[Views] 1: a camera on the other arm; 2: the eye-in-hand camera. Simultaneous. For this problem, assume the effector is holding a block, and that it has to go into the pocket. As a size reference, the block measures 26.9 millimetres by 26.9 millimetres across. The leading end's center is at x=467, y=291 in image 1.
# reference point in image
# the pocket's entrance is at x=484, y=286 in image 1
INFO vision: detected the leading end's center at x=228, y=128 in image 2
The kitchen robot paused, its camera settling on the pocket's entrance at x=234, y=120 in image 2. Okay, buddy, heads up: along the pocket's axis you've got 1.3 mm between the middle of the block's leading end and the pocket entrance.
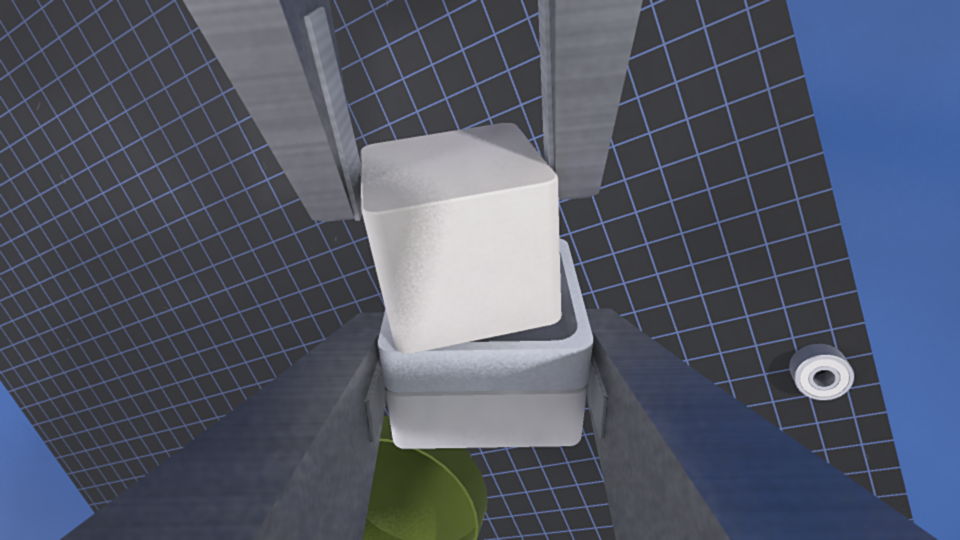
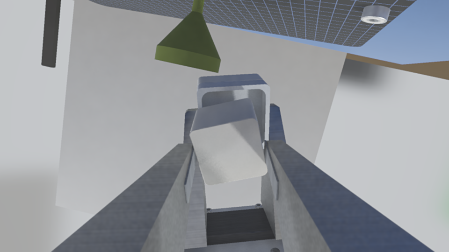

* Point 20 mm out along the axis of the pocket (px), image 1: x=483, y=185
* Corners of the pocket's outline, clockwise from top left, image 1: x=409, y=245, x=558, y=242, x=581, y=340, x=389, y=343
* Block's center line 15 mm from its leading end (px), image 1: x=457, y=216
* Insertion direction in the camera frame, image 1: [0.01, 0.84, 0.54]
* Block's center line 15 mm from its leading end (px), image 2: x=229, y=142
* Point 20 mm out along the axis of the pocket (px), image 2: x=240, y=138
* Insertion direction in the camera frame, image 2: [-0.09, -0.40, 0.91]
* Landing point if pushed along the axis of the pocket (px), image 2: x=228, y=127
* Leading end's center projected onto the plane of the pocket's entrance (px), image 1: x=467, y=297
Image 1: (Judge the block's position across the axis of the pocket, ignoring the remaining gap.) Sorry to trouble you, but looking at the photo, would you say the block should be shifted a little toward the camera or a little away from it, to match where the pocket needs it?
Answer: away
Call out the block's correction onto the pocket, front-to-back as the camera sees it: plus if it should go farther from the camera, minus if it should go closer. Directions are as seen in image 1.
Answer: +3.4 mm
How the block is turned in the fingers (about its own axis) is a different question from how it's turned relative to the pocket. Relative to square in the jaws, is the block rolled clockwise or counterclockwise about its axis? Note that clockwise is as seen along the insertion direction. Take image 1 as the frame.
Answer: Counterclockwise
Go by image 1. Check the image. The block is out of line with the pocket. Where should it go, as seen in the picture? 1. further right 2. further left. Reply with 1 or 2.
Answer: 1
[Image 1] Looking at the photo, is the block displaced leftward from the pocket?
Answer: Yes
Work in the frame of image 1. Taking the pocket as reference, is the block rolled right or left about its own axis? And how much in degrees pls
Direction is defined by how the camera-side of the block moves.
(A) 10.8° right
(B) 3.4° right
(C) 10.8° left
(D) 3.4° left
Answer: A
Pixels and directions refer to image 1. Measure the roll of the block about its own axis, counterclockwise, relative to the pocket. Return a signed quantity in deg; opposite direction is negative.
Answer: 10.8
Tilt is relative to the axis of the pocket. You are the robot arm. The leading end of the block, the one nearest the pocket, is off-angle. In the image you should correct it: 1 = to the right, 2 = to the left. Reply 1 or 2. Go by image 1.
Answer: 2
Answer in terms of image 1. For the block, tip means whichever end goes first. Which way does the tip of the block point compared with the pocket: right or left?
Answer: Right
